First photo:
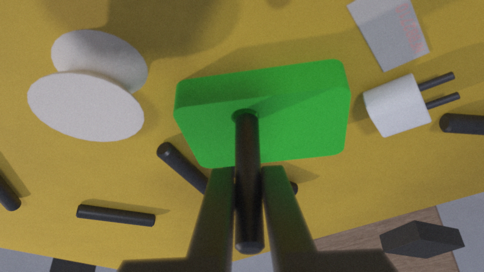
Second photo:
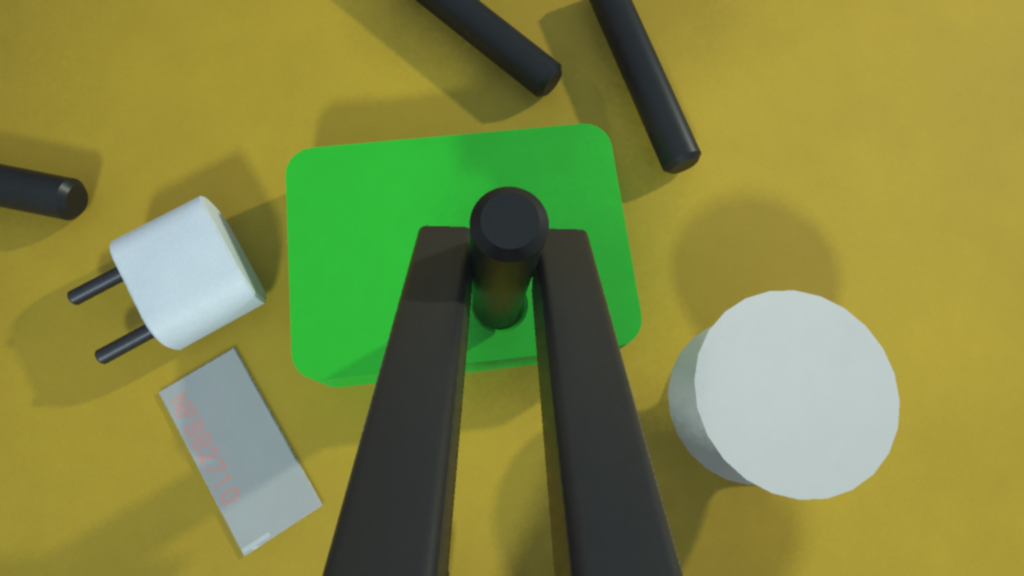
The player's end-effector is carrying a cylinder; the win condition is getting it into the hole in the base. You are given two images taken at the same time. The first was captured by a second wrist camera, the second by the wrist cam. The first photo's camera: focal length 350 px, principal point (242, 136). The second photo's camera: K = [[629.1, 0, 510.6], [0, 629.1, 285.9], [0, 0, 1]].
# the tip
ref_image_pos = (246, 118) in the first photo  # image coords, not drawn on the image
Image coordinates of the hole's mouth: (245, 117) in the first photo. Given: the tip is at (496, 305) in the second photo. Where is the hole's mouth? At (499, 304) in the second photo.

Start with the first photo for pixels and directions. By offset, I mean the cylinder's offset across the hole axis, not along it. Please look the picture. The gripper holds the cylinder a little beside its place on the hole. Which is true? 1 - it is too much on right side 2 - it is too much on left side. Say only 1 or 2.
1
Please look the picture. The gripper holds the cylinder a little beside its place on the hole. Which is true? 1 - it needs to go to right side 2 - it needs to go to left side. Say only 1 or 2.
2
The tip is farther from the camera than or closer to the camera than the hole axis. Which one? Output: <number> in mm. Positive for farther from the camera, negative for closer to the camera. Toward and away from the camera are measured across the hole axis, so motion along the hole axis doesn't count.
-0.6
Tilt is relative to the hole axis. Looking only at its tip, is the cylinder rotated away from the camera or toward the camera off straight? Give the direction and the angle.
Away from the camera, 2.3°
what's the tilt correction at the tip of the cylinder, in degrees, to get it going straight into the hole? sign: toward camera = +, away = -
+2.3°
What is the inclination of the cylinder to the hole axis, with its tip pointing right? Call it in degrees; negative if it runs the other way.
0.7
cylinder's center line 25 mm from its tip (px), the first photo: (247, 158)
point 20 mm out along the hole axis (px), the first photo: (246, 148)
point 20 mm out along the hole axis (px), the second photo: (501, 285)
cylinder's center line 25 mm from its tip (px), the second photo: (499, 284)
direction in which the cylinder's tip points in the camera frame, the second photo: [-0.05, 0.21, 0.98]
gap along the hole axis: 1.4 mm
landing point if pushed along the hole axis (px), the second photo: (496, 306)
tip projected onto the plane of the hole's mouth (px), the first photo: (246, 116)
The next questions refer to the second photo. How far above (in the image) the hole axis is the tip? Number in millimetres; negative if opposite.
-0.6
